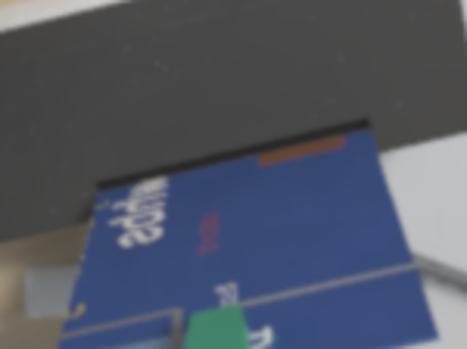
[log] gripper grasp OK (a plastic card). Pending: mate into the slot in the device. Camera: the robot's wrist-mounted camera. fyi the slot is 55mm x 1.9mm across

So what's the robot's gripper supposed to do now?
It's lined up and straight, so push it straight in.

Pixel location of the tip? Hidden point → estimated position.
(233, 163)

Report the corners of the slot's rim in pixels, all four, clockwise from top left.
(97, 184), (365, 120), (367, 129), (100, 192)

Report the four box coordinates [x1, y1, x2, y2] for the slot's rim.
[97, 120, 367, 192]

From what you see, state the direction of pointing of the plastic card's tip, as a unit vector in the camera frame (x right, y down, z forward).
[0.00, -0.35, 0.94]

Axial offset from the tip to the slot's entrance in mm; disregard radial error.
3.7 mm

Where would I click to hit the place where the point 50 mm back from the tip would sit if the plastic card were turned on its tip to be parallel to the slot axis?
(234, 269)

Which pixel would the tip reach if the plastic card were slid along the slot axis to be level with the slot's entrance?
(233, 157)

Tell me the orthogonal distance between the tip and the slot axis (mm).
0.4 mm
